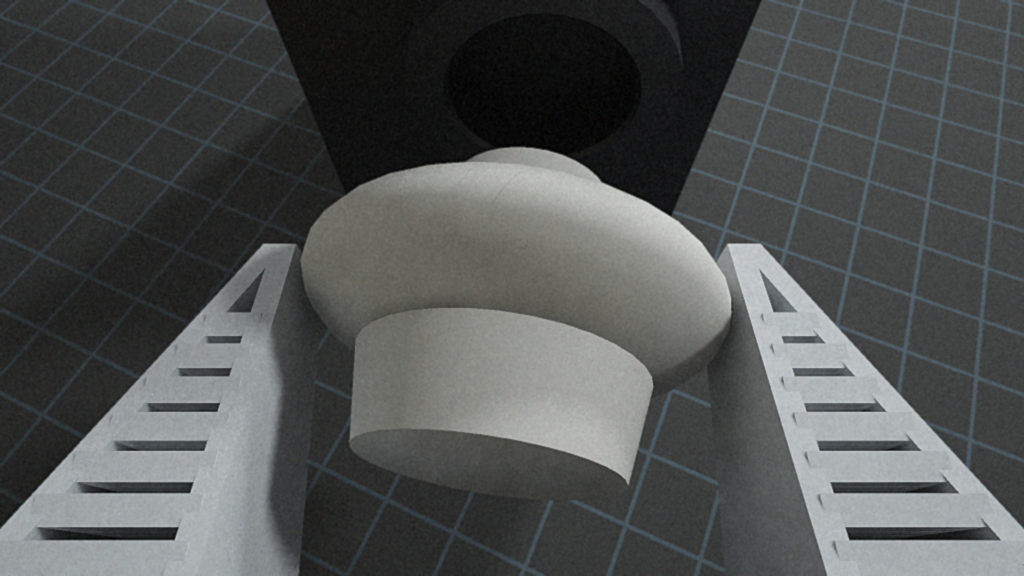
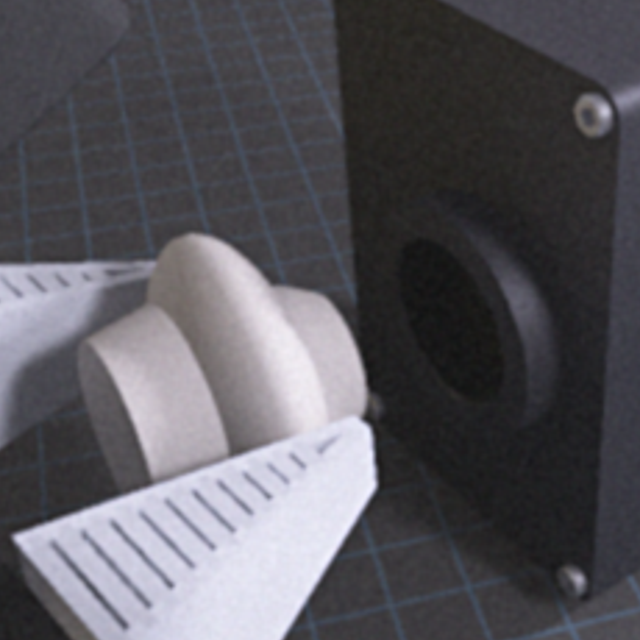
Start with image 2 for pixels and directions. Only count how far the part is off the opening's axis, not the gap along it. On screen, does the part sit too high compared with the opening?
Yes
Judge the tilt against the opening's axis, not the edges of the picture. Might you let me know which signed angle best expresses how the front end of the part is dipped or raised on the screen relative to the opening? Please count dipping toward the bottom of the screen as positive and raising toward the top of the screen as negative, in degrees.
+4°
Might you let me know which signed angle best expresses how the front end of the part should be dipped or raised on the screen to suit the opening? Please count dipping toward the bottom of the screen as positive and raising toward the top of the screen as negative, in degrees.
-4°
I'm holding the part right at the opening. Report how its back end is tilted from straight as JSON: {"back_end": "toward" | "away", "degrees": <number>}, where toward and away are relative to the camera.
{"back_end": "away", "degrees": 3}
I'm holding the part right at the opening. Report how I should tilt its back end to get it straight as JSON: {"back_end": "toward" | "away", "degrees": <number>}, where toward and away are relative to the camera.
{"back_end": "toward", "degrees": 3}
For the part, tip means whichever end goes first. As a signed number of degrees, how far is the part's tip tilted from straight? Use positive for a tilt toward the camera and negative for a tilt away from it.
+3°
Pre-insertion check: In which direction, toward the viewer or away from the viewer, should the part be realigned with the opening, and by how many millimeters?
Away from the viewer, 1 mm
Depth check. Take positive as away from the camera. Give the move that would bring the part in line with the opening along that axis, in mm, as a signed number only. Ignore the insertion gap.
+1
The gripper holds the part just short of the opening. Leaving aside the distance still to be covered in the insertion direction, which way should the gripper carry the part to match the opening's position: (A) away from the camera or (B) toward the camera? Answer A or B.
A
